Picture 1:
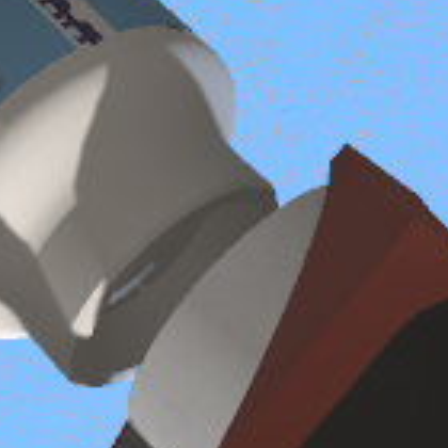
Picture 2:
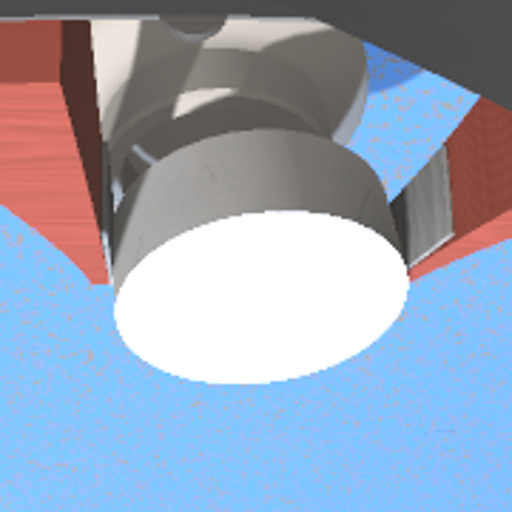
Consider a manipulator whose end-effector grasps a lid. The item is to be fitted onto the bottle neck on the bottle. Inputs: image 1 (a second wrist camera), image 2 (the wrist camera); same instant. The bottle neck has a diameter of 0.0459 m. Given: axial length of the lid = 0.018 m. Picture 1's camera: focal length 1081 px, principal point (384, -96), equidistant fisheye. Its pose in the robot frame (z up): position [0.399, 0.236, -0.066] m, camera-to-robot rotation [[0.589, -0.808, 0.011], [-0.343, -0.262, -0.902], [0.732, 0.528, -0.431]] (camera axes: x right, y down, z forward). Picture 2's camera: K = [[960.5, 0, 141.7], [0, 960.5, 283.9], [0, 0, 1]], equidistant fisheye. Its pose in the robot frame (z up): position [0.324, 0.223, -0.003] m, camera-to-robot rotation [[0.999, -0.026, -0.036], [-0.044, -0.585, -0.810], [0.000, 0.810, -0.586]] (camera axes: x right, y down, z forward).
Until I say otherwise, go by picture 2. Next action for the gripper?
Tilt the lid's back end 3° left, pivoting on its leading end. Shift the lid 5.5 mm left and 1.5 mm closer to the camera. Then slide it straight on.
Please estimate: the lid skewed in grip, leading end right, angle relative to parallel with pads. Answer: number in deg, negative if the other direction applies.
-3
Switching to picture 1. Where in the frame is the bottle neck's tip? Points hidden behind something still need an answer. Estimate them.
(178, 291)
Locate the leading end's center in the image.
(250, 313)
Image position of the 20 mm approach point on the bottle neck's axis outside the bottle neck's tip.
(266, 376)
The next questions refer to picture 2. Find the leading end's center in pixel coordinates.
(251, 227)
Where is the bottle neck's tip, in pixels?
(218, 179)
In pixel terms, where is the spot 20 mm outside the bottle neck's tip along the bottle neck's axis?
(223, 262)
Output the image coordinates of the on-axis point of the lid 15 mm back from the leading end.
(261, 293)
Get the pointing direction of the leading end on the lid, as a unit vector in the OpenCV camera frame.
[-0.05, -0.80, 0.59]
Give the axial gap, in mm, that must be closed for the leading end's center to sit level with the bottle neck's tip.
11.4 mm
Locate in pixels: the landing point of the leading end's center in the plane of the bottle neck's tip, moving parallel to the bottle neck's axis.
(247, 182)
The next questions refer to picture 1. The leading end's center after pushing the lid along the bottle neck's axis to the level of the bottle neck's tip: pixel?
(201, 265)
